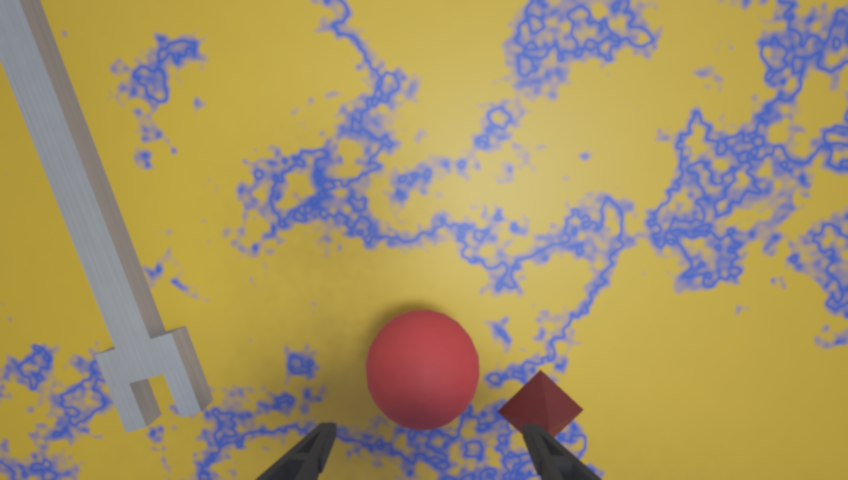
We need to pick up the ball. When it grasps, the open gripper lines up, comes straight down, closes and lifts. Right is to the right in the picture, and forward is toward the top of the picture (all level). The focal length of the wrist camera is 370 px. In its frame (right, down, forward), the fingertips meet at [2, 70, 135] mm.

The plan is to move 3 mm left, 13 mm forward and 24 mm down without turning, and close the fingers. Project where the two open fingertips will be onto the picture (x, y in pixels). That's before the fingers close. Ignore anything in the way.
[343, 365] and [502, 366]

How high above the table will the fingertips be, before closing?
30 mm

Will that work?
Yes.
